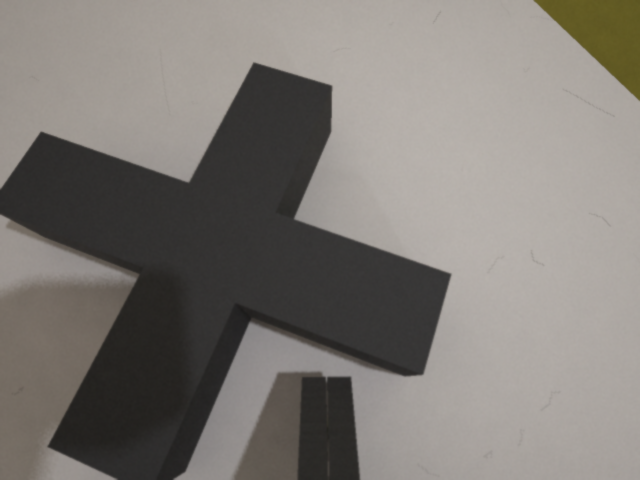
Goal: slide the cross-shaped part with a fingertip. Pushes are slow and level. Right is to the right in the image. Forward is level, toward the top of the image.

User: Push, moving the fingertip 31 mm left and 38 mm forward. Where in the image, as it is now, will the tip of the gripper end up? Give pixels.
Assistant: (218, 263)

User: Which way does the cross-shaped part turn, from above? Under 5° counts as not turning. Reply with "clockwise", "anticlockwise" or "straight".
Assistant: straight
